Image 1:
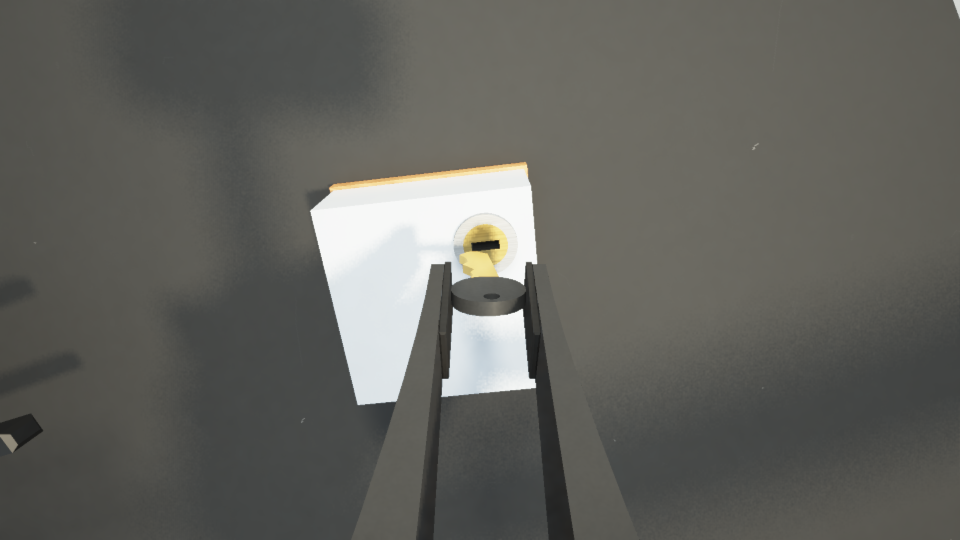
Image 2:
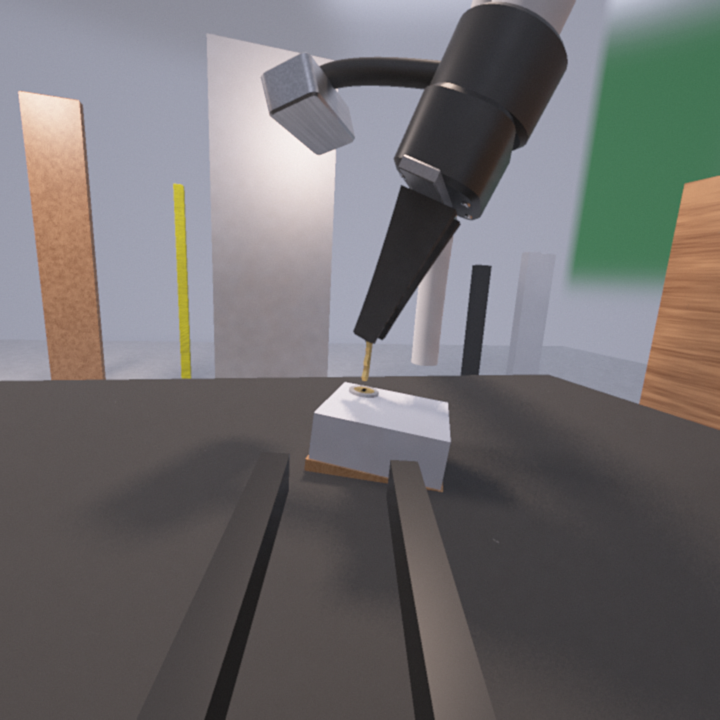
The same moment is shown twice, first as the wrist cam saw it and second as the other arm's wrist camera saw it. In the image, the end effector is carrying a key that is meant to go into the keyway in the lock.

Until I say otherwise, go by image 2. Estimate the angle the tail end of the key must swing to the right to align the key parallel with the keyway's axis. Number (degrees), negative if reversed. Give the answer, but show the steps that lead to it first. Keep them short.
Tip at (364, 380)
20 mm back along its center line: (368, 351)
If it were straight, that would be at (368, 352)
The difference has a component of 0.8 px to the left
At about 1.48 px/mm, that's 0.8 / 1.48 = 0.5 mm
Its tail end leans asin(0.5 / 20) = 1° that way, so its tip points to the right
Answer: 1

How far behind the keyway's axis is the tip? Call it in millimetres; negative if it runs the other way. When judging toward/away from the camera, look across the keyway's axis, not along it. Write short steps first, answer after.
Image 2: tip at (364, 380), keyway at (364, 390)
Image 1: tip at (472, 255), keyway at (485, 245)
Let g be the gap along the axis, d the offset away from image 2's camera, and s the offset to the right in image 2
s ≈ -0.6 mm
In image 2 it looks 6.3 mm out along the axis: 0.96 g + 0.29 d = 6.3
In image 1 it looks -4.3 mm across the axis (right is positive): 0.97 d + 0.23 s = -4.3
Solving: g = 7.9 mm, d = -4.3 mm
Answer: -4.3

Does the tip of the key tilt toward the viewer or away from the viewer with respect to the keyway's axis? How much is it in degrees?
8° toward

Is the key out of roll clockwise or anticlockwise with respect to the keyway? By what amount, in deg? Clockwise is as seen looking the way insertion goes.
7° clockwise
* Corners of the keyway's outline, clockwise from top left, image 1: (471, 242), (499, 239), (500, 248), (472, 251)
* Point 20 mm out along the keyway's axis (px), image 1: (486, 268)
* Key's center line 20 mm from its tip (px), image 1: (480, 275)
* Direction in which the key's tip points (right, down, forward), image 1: [-0.13, -0.31, 0.94]
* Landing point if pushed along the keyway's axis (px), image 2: (362, 391)
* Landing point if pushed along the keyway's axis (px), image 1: (472, 247)

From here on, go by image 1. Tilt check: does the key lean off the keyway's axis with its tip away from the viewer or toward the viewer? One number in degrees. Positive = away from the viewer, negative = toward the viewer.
4

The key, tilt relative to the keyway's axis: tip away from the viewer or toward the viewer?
Away
